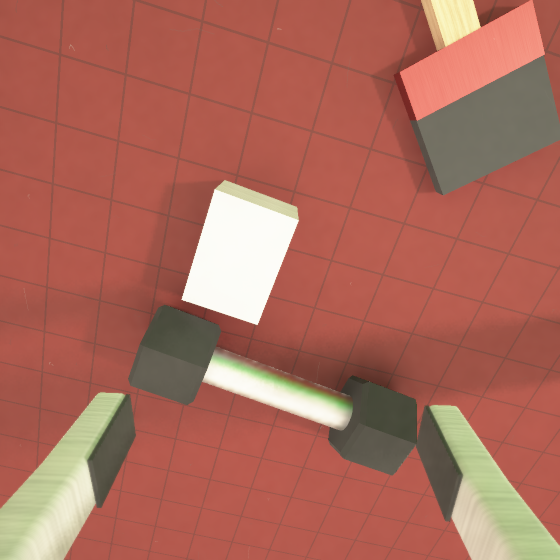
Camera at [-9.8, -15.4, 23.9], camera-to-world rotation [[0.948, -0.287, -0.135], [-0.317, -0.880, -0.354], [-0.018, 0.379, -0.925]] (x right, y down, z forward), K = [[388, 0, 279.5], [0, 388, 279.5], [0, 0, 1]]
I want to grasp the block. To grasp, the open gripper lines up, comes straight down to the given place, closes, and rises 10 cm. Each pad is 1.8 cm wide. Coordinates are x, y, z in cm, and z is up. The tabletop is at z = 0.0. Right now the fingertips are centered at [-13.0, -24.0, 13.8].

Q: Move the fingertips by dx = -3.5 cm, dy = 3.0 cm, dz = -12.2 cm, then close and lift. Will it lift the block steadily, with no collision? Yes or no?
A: Yes
